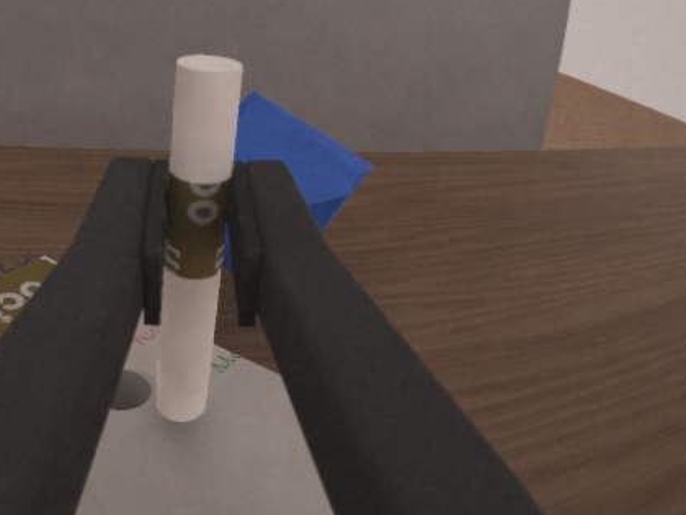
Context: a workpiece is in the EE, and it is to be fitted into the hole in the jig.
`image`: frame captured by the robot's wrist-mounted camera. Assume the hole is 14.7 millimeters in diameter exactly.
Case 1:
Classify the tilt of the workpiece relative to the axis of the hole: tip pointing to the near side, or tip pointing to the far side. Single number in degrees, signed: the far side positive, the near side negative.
2
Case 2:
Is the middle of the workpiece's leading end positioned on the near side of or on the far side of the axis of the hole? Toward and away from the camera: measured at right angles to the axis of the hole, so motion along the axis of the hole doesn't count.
near side
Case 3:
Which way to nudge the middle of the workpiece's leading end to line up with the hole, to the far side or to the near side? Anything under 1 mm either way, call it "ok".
far side
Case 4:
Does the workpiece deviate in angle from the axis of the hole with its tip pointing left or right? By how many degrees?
1 degree right
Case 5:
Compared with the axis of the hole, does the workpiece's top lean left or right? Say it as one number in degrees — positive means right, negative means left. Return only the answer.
-1
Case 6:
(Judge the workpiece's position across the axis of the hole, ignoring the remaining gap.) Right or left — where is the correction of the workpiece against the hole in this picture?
Left
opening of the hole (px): [119, 385]
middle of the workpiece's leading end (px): [180, 406]
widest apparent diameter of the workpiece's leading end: 44 px
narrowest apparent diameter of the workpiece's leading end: 30 px
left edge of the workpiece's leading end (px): [158, 404]
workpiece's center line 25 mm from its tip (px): [188, 318]
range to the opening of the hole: 15.0 cm
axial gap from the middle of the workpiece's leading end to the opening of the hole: 3.4 mm
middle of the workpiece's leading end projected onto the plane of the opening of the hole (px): [179, 416]
